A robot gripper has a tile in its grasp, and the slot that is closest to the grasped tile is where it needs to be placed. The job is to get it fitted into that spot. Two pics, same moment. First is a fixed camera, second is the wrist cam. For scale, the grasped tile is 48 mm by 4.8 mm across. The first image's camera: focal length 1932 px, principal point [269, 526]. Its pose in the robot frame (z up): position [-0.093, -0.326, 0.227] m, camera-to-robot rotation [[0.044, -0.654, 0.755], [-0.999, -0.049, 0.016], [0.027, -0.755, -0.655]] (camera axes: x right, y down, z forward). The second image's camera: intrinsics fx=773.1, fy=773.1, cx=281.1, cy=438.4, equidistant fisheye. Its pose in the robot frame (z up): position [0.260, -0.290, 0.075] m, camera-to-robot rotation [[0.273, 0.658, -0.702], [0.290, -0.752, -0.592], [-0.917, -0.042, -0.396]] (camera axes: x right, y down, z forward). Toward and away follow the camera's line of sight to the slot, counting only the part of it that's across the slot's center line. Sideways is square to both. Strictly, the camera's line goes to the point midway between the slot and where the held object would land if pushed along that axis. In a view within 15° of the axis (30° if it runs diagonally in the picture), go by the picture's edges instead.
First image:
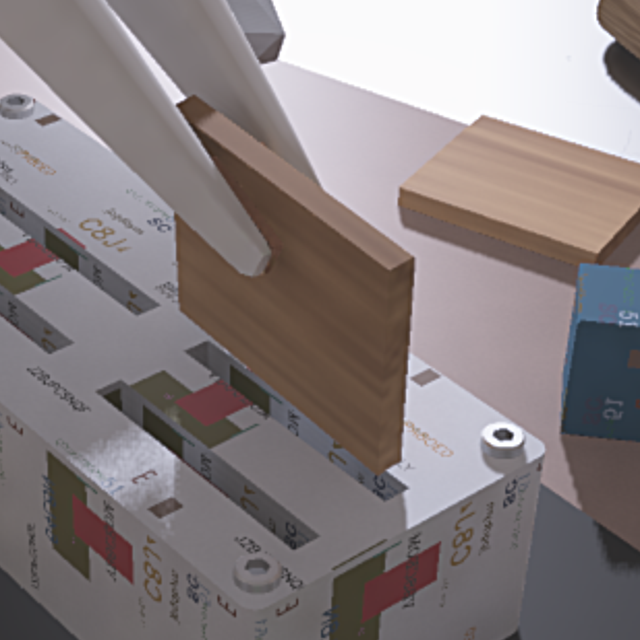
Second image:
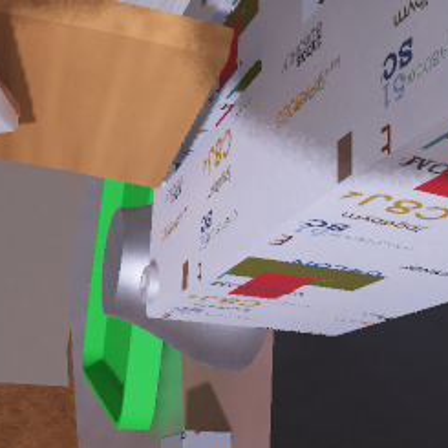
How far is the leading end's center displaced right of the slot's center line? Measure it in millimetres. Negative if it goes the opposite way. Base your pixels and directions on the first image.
-1.2
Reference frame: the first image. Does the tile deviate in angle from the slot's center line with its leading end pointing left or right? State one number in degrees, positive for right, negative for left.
1
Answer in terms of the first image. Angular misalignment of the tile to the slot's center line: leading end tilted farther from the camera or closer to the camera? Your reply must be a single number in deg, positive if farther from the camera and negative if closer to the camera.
8
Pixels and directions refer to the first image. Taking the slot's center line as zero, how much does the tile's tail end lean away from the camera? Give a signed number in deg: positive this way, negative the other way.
-8
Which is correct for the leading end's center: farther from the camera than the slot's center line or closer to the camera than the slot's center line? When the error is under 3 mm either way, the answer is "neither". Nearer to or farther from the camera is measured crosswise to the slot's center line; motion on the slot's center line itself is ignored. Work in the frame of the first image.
farther
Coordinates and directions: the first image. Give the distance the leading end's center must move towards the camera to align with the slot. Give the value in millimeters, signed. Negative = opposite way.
4.1
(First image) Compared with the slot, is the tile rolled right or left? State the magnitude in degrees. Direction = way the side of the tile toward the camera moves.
0°
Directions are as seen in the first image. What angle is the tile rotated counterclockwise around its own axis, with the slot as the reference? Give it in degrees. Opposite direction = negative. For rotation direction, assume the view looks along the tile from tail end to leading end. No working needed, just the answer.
0
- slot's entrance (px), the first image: [292, 416]
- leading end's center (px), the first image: [286, 383]
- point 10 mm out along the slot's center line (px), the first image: [294, 365]
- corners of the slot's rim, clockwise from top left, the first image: [183, 351], [208, 339], [410, 488], [384, 501]
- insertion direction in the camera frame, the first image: [-0.03, 0.75, 0.66]
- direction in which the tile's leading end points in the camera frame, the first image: [0.00, 0.66, 0.75]
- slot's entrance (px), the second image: [203, 124]
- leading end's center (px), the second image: [189, 122]
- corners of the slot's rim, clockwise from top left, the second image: [262, 38], [261, 71], [162, 188], [164, 162]
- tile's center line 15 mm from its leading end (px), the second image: [92, 101]
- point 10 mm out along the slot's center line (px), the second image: [141, 114]
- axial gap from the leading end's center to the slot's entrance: 3.3 mm
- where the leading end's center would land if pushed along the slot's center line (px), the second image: [210, 125]
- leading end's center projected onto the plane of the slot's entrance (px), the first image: [285, 400]
